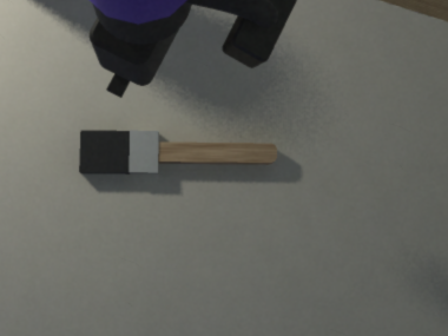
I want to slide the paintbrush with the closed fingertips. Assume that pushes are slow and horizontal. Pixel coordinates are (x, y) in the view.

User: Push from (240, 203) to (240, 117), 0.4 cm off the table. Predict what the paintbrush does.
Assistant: It slides, and turns counterclockwise by about 30° (seen from above).
